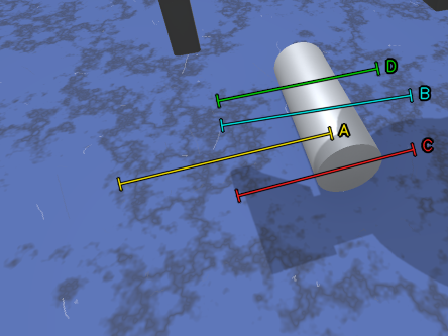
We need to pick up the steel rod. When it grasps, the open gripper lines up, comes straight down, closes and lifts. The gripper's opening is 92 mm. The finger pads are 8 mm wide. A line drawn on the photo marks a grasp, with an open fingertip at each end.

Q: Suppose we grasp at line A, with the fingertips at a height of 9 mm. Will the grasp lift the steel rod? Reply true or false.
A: false
